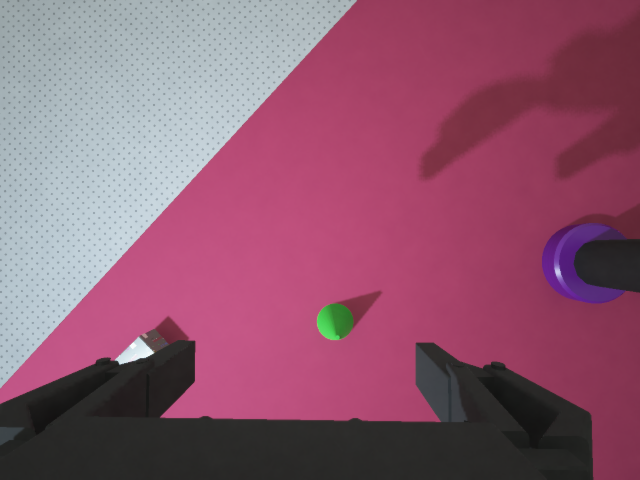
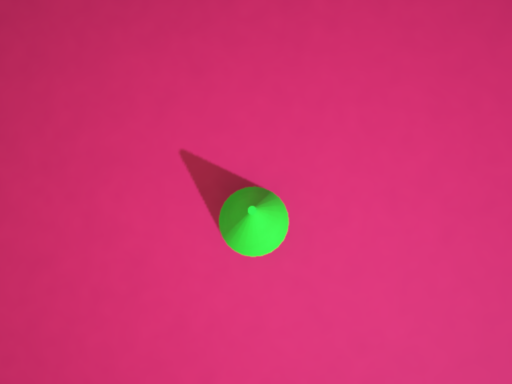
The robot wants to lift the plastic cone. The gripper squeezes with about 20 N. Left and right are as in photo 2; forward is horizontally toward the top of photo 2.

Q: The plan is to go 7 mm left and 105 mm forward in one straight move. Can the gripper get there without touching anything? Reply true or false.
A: true
